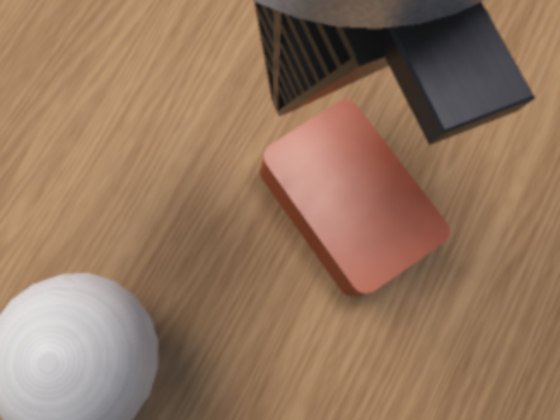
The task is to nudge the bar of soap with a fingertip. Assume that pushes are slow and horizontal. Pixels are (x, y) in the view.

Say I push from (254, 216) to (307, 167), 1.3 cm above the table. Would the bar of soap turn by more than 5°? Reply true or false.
true
